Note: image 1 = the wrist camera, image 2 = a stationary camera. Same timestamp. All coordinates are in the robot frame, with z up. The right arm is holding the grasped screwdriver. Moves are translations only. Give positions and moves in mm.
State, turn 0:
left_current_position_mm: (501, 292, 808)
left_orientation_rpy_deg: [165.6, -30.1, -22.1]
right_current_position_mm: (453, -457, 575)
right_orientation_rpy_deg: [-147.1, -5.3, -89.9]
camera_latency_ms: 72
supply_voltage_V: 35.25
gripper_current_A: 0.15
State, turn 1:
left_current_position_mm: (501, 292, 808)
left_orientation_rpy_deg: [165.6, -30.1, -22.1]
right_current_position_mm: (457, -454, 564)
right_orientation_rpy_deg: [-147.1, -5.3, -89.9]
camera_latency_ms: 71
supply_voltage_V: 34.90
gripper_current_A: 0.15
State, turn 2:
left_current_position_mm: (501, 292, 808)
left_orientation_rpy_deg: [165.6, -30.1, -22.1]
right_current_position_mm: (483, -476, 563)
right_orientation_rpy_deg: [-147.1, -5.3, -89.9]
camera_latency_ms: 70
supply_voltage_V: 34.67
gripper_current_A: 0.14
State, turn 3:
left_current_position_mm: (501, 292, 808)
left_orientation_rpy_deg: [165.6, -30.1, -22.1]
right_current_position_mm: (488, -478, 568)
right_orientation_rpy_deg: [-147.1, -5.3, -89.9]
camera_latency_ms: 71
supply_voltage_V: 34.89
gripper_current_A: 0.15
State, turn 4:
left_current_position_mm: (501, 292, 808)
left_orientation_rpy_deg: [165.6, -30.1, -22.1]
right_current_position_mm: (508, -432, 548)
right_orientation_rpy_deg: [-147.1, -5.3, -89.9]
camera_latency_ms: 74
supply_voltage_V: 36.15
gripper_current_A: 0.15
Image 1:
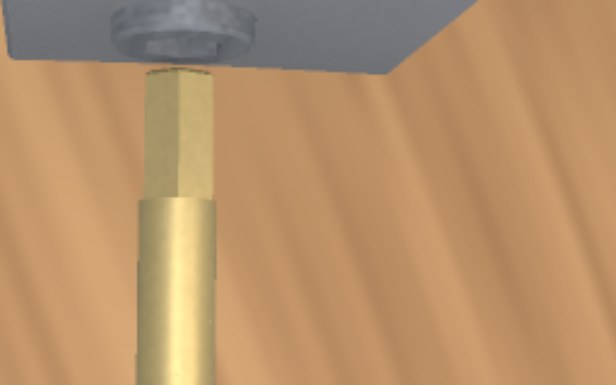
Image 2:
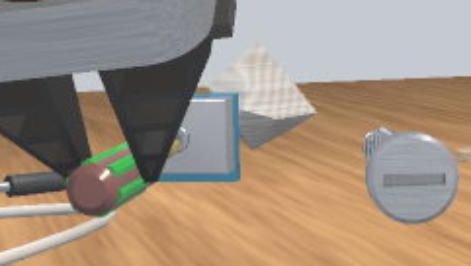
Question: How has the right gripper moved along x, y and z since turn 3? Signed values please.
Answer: (20, 46, -20)
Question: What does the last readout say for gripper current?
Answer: 0.15 A
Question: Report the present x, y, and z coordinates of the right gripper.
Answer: (508, -432, 548)
